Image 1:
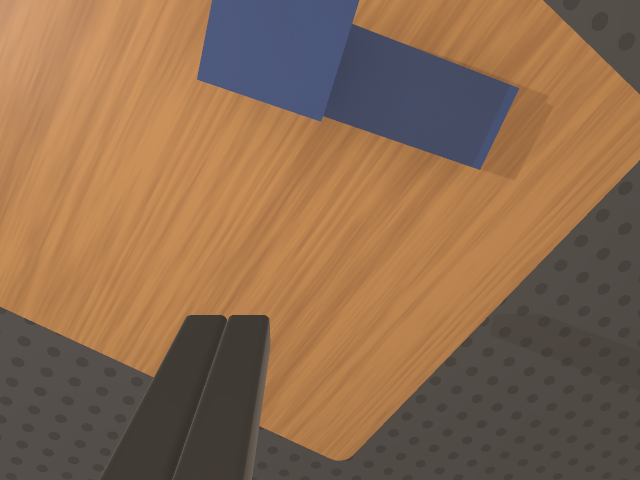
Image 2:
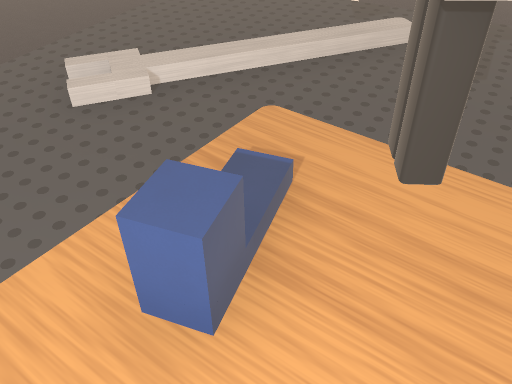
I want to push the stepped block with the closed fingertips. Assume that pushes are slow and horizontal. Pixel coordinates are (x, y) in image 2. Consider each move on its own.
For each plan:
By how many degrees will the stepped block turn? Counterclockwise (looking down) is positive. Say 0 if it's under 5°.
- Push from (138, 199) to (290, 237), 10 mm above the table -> -52
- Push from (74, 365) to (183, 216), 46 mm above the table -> 0
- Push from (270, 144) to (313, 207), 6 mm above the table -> -27
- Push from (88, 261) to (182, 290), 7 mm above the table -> 23
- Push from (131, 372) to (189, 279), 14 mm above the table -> 0
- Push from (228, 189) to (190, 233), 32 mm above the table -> 0
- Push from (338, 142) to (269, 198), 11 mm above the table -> 10
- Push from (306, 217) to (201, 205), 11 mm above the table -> 44
